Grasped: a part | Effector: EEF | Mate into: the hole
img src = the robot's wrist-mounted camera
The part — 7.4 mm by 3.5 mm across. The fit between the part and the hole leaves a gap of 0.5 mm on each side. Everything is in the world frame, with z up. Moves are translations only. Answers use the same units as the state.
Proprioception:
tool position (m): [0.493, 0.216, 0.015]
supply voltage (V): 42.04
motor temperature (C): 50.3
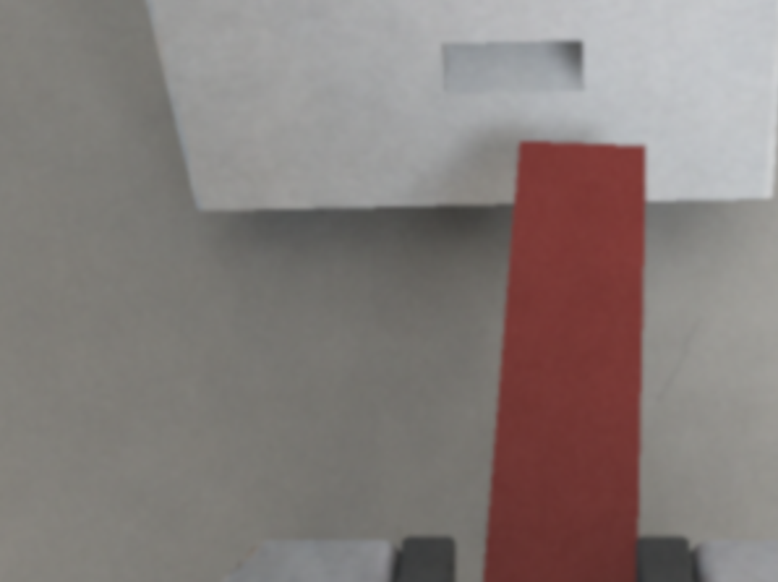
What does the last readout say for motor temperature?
50.3 C
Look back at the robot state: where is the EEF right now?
[0.493, 0.216, 0.015]
